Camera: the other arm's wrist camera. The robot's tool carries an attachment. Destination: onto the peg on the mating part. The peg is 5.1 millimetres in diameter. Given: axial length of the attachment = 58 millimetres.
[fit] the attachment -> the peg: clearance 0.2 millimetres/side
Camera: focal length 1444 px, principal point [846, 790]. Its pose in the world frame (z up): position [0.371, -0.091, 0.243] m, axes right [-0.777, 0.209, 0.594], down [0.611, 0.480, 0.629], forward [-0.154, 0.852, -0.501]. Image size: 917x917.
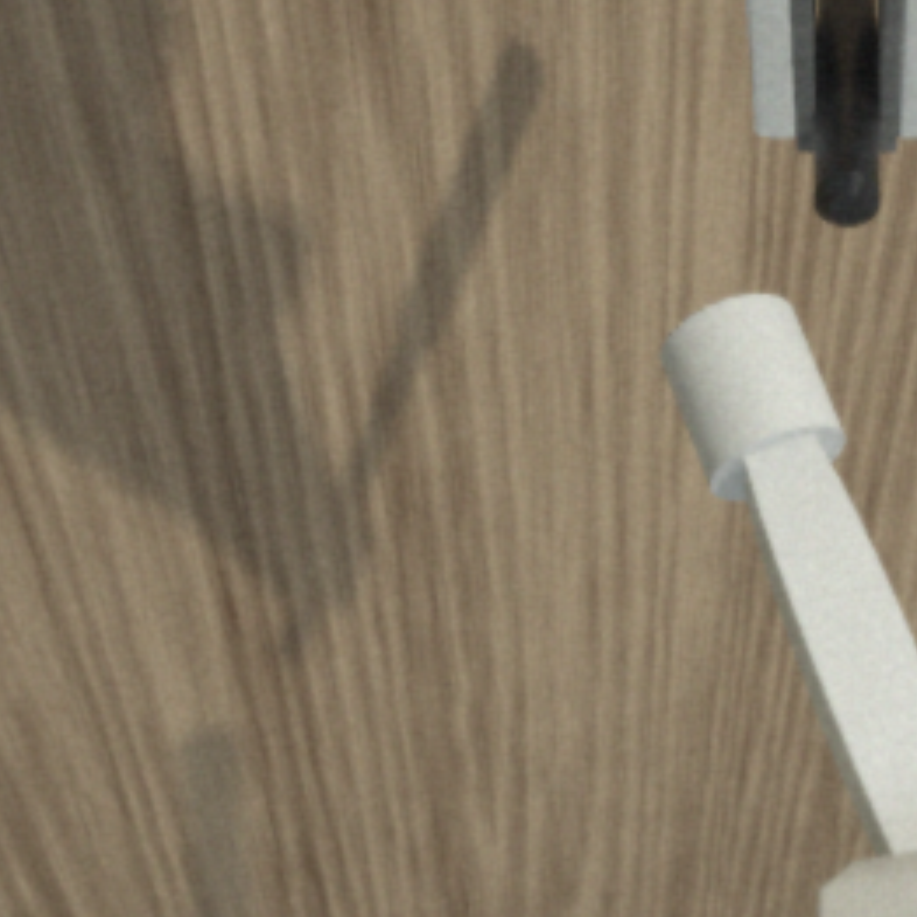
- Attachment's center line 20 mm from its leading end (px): [827, 589]
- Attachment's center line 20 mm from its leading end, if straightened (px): [713, 559]
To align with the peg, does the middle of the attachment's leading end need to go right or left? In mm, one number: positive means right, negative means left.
8
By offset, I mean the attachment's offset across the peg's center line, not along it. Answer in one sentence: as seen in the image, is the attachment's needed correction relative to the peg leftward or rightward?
Its needed correction is rightward.
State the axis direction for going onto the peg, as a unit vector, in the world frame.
[-0.61, 0.00, -0.79]
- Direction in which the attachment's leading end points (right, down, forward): [-0.36, -0.92, 0.16]
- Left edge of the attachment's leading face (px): [659, 355]
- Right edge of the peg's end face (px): [865, 211]
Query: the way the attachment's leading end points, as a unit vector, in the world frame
[-0.31, -0.38, -0.87]
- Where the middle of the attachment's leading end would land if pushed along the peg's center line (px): [733, 206]
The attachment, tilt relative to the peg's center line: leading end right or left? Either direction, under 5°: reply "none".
Left
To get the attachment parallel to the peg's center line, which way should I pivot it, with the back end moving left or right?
Left
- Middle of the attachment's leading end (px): [726, 333]
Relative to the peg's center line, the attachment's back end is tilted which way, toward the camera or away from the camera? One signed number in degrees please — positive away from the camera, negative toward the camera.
19
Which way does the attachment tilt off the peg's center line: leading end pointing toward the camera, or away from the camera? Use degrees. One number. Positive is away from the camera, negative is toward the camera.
-19
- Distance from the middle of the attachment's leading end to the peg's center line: 8 mm
